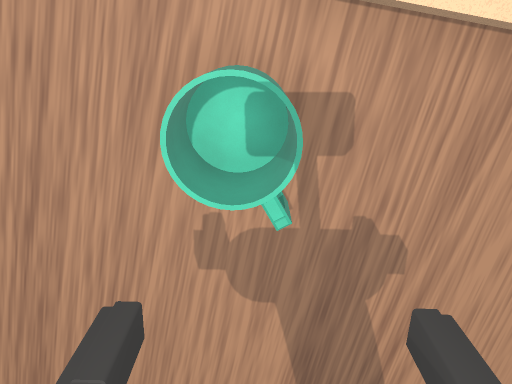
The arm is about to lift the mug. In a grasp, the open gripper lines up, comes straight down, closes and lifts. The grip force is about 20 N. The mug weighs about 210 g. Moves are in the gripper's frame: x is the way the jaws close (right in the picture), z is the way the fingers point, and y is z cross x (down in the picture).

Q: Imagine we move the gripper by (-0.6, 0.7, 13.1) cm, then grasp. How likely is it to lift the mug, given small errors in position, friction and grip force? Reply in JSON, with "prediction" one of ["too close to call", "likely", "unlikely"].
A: {"prediction": "likely"}

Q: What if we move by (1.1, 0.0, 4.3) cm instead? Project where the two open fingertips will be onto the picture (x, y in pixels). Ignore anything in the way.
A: (189, 263) and (398, 269)

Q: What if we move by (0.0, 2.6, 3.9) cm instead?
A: (168, 313) and (371, 318)

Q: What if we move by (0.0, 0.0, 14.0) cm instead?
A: (196, 194) and (337, 197)
